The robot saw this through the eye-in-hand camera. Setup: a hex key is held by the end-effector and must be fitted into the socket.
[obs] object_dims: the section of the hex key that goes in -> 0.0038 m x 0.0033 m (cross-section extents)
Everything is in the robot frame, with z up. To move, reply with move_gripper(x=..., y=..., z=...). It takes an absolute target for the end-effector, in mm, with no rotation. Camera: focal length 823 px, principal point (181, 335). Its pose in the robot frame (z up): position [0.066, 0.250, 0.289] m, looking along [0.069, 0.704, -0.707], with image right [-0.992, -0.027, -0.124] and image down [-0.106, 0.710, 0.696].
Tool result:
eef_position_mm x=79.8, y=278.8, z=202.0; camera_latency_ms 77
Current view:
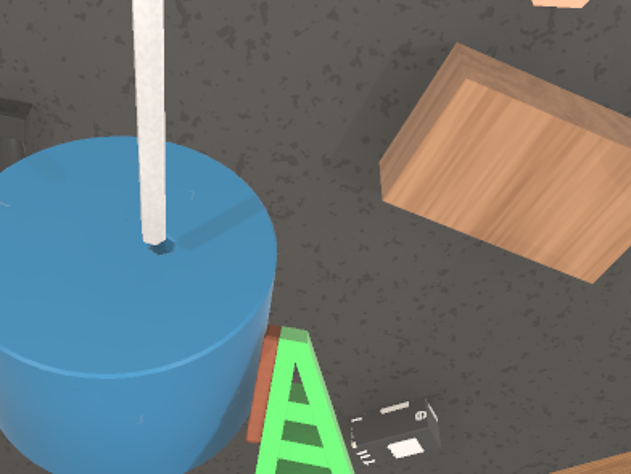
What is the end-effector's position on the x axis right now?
79.8 mm
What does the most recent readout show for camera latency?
77 ms
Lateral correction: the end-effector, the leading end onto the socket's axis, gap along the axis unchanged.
move_gripper(x=79.2, y=278.3, z=198.2)
